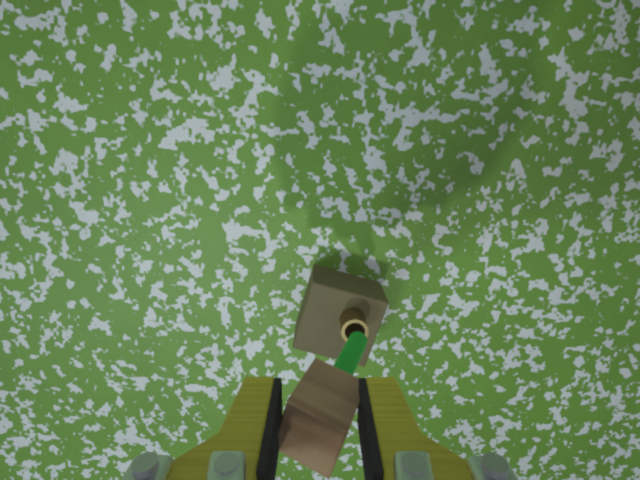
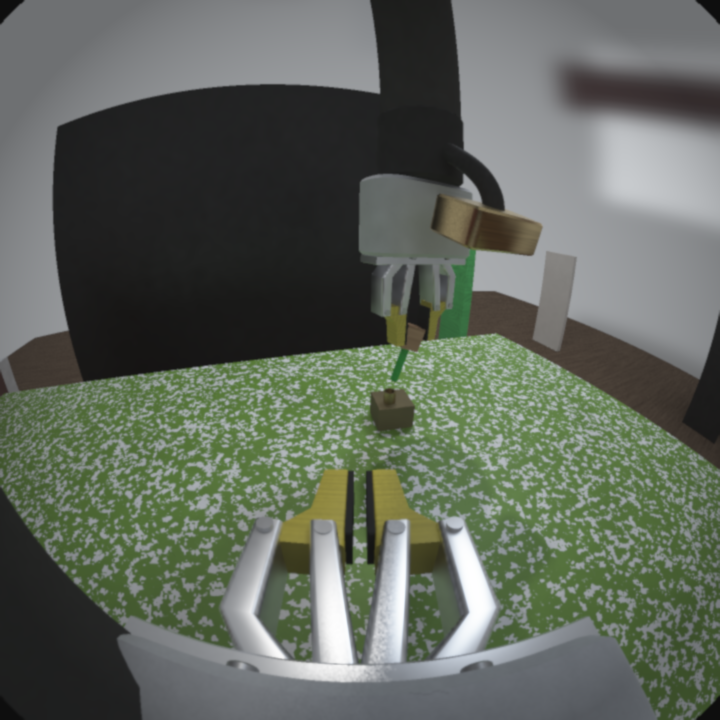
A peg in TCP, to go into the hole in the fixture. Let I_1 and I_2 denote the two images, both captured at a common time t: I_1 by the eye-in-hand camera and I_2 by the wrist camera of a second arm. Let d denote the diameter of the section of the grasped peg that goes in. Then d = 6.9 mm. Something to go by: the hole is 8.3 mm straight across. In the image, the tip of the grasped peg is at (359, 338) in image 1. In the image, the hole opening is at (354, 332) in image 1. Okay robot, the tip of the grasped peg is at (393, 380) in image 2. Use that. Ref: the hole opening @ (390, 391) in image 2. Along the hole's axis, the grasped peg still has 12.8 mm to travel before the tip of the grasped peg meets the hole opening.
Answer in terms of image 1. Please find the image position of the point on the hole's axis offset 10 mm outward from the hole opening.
(357, 345)
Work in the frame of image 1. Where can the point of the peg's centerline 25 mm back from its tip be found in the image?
(339, 377)
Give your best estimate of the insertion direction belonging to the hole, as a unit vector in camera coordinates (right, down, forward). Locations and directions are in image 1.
[0.00, -0.26, 0.97]
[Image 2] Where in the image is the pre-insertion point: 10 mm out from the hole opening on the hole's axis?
(390, 381)
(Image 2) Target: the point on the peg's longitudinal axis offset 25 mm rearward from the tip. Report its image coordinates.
(403, 354)
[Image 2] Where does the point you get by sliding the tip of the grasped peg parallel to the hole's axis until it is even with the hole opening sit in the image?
(392, 393)
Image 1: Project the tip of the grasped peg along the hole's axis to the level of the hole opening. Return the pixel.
(355, 322)
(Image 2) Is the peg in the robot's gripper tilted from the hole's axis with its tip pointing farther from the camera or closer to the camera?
closer
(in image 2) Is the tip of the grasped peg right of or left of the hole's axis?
right
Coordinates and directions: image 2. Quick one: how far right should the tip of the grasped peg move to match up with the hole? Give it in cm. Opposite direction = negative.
-0.2
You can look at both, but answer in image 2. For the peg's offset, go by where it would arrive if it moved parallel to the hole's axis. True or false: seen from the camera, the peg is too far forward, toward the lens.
True
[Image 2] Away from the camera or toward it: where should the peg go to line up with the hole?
Away from it
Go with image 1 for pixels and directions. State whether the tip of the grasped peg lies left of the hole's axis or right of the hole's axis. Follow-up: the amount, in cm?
0.1 cm right
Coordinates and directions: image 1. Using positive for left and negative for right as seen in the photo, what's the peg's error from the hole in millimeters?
-1 mm
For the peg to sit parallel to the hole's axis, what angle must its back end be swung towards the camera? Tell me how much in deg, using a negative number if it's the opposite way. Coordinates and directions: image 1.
-4.8
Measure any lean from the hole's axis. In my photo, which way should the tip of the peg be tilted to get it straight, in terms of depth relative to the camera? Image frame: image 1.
Toward the camera
